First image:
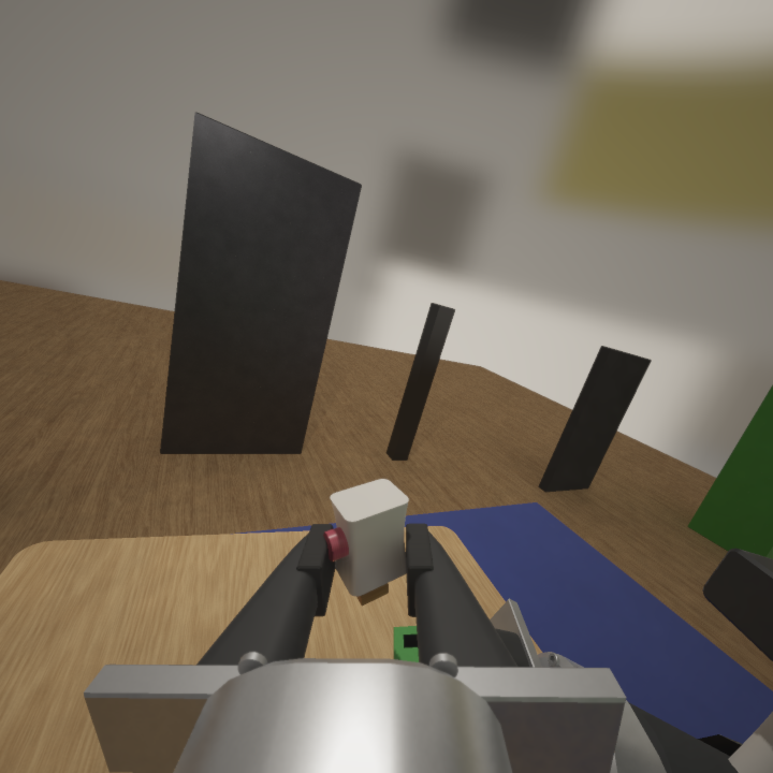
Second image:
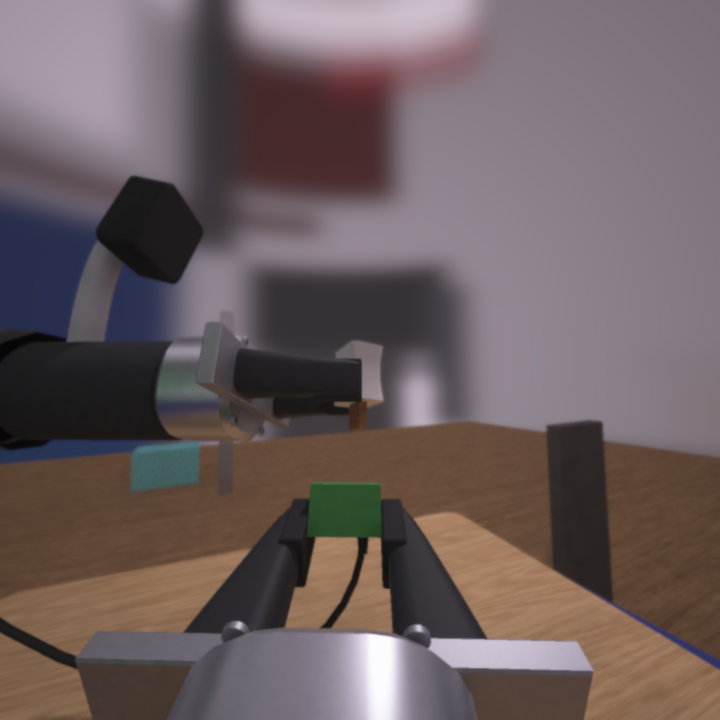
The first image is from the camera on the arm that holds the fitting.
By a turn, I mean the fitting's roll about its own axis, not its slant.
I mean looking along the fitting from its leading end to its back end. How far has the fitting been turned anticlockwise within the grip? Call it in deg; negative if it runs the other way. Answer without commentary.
-31

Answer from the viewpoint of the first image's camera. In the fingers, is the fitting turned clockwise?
No

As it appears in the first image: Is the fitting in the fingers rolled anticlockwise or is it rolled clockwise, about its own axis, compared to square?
Anticlockwise
